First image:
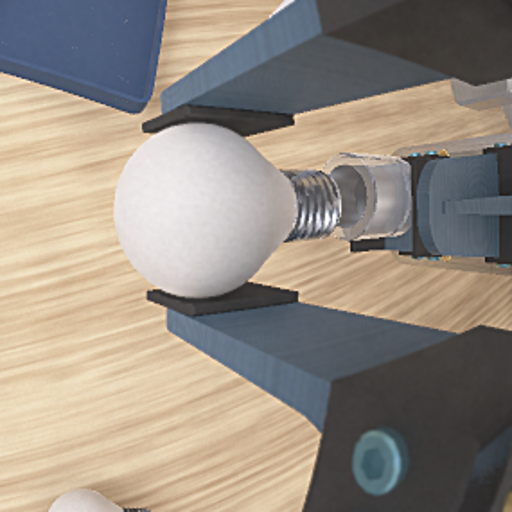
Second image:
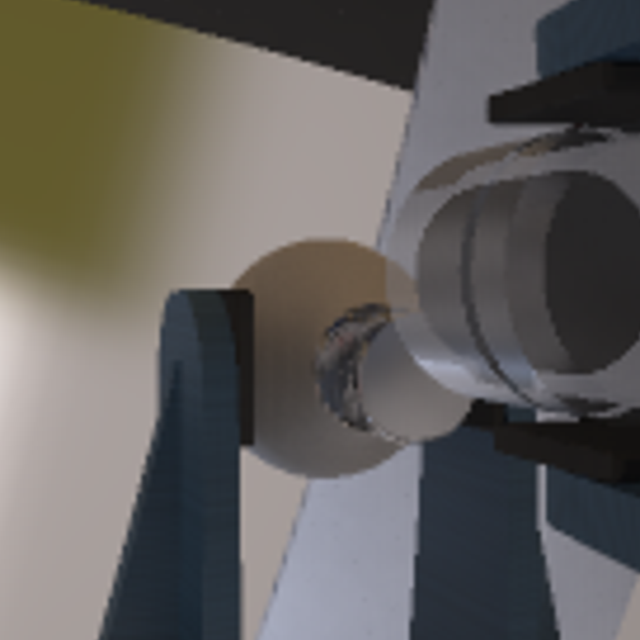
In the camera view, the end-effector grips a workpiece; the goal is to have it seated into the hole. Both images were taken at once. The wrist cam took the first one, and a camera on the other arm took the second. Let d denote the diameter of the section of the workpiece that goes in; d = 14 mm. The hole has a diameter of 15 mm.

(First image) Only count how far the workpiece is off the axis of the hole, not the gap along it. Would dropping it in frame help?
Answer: No

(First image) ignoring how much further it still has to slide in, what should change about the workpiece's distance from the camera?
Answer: make it farther
